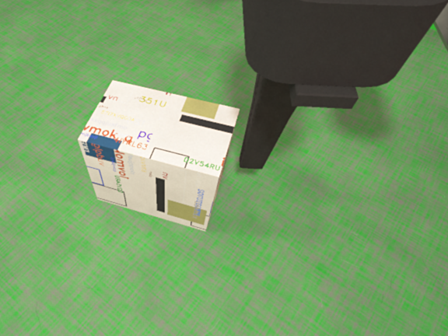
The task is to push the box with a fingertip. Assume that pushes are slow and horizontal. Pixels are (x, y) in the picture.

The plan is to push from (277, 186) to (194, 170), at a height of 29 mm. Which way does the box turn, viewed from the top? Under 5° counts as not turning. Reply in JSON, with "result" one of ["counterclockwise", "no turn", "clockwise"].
{"result": "no turn"}

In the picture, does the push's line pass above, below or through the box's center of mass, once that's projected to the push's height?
Through it
